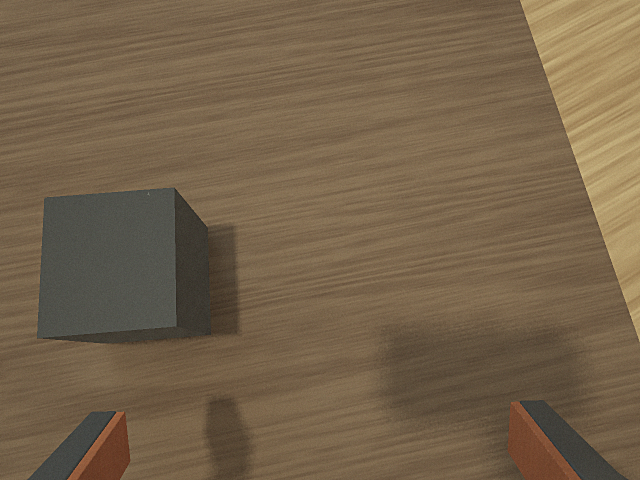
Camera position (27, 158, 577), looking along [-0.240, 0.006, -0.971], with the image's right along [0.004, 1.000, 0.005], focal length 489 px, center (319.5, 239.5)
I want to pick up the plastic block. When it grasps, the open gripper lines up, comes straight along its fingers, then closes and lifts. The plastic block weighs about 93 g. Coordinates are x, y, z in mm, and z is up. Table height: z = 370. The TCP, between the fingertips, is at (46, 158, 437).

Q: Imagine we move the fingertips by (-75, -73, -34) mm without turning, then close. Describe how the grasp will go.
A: It's held firmly, and lifts cleanly.
